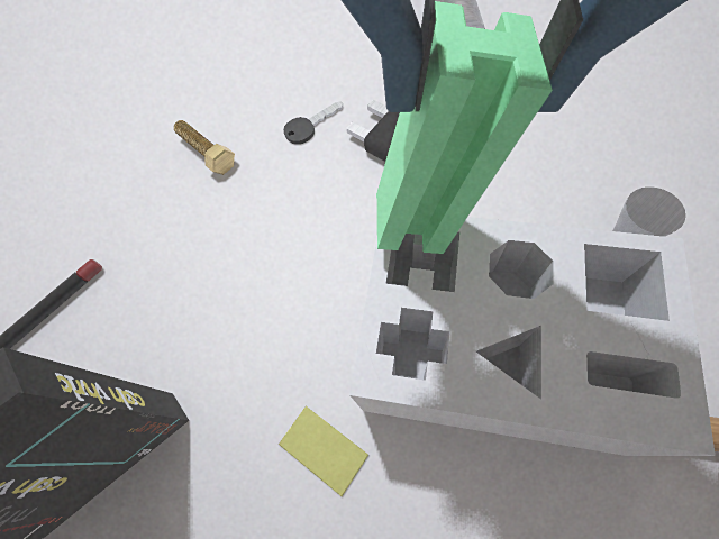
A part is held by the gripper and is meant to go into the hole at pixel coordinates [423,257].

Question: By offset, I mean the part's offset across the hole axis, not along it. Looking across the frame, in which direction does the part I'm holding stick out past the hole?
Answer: To the left.
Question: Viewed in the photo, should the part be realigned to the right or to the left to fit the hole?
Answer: Right
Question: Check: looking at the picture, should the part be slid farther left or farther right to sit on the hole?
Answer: Farther right
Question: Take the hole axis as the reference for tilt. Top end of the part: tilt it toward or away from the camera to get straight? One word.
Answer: toward
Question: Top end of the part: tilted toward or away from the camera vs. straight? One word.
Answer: away
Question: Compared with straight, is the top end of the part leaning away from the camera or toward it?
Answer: Away
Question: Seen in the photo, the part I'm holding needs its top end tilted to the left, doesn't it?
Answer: Yes
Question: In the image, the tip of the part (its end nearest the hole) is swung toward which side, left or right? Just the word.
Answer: left
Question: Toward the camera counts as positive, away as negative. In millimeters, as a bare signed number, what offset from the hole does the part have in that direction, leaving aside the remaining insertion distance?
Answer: -12
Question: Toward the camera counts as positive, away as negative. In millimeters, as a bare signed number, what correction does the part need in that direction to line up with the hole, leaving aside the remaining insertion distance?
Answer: 12
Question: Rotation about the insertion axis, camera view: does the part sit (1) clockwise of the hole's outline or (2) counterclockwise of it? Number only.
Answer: 2
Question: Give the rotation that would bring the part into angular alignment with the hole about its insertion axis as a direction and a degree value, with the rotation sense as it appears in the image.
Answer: clockwise 10 deg
